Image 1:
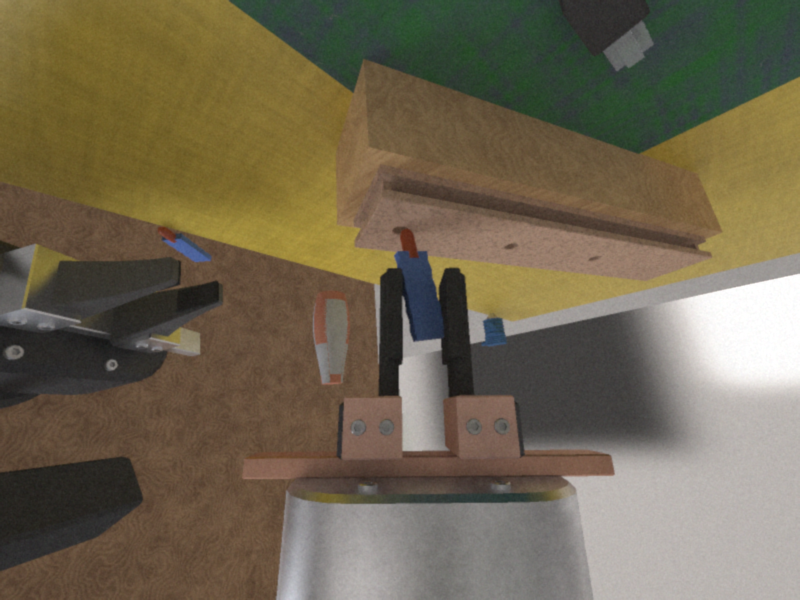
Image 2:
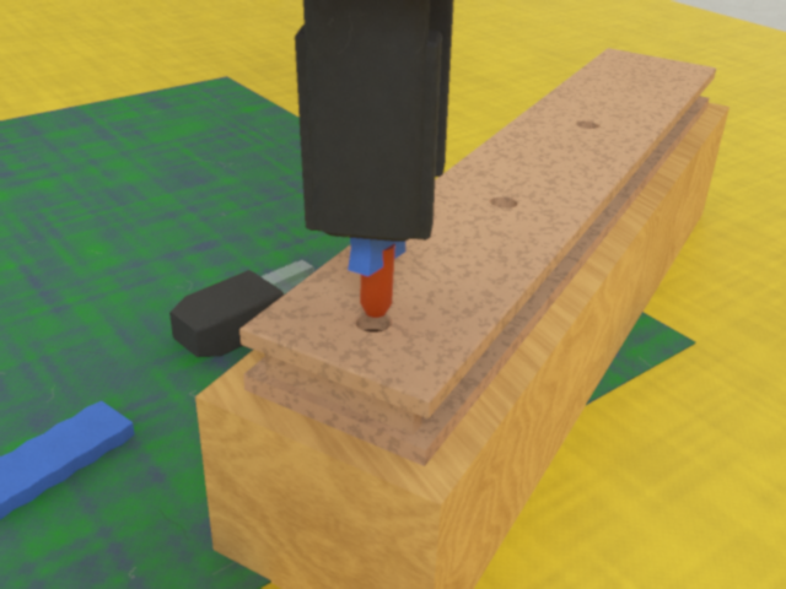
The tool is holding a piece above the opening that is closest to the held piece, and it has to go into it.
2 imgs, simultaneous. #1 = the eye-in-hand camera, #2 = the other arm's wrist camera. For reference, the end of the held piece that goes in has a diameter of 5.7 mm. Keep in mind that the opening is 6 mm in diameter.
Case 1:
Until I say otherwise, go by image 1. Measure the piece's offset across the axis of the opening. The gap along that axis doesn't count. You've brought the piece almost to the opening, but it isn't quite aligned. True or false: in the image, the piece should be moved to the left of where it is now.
True
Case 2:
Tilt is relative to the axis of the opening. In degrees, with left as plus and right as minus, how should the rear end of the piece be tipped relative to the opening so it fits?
+7°
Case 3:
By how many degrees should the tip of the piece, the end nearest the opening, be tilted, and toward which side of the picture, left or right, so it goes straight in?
7° to the right
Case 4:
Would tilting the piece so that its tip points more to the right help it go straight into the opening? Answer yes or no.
yes
